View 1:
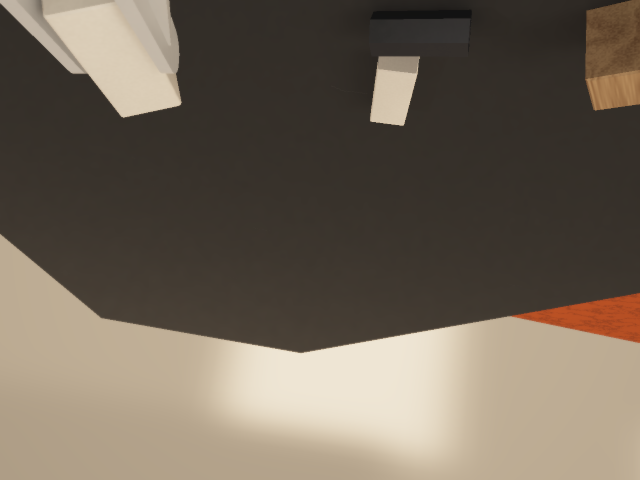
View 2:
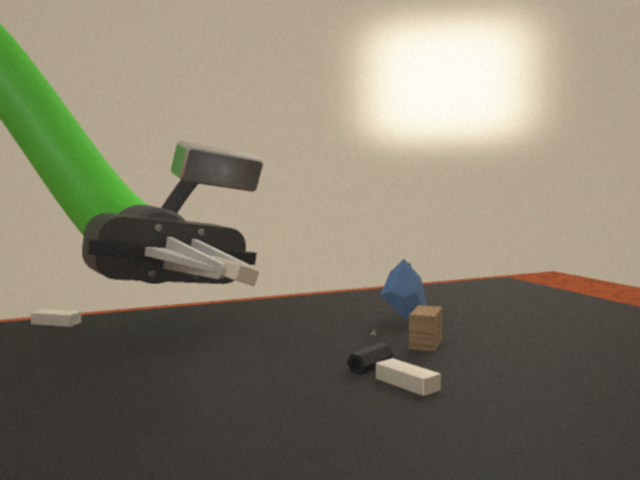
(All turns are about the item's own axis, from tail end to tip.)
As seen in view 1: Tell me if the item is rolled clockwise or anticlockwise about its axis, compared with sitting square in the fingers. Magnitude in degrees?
13.2 deg anticlockwise
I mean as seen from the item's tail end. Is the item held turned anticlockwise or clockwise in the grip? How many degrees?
13.2 deg anticlockwise
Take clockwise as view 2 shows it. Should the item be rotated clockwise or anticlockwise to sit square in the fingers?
Anticlockwise
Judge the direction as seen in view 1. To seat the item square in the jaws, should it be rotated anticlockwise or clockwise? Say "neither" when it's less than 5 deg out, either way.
Clockwise
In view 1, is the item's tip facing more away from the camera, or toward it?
Away
